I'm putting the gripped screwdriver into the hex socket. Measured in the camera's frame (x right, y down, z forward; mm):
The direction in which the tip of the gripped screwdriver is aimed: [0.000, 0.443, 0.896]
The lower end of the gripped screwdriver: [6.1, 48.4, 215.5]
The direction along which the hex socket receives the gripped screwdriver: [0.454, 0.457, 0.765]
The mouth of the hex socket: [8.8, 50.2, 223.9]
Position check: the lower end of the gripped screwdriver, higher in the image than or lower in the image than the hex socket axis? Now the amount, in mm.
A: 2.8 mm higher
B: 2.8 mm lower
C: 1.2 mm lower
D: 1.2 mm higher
B

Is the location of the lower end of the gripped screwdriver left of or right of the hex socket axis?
right

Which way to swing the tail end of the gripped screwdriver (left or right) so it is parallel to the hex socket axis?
left

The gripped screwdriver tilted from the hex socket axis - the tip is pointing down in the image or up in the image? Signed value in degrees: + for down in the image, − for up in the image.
-5
